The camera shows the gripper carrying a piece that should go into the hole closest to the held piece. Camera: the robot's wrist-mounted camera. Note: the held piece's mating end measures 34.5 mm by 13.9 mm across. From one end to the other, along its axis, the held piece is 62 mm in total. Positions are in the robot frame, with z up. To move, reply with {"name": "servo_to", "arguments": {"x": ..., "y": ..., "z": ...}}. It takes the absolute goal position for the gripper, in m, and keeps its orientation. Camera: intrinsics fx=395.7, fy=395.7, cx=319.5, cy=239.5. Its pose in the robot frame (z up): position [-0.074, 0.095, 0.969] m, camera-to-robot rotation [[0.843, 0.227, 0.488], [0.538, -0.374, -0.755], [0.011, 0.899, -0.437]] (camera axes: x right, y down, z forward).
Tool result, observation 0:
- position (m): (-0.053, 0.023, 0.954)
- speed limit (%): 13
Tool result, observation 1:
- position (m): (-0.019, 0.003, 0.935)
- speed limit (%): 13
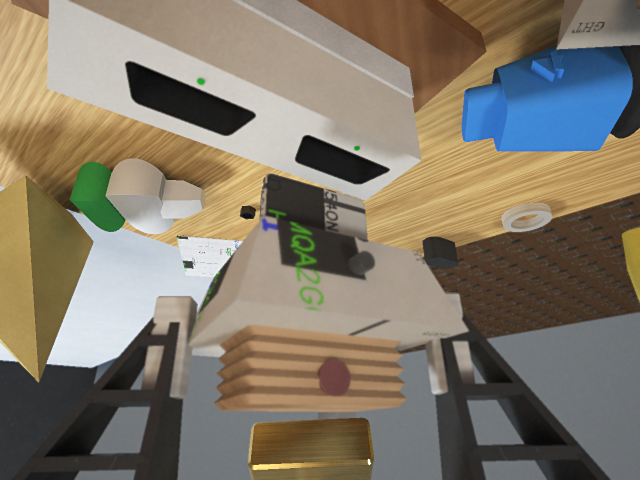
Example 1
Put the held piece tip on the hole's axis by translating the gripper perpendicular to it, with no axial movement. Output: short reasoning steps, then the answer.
Now at (-0.019, 0.003, 0.935)
Move by (0.010, 0.003, 0.000)
x: -0.019 + 0.010 = -0.009
y: 0.003 + 0.003 = 0.006
z: 0.935 + 0.000 = 0.935
Answer: {"name": "servo_to", "arguments": {"x": -0.009, "y": 0.006, "z": 0.935}}
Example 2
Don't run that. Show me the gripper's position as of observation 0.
(-0.053, 0.023, 0.954)
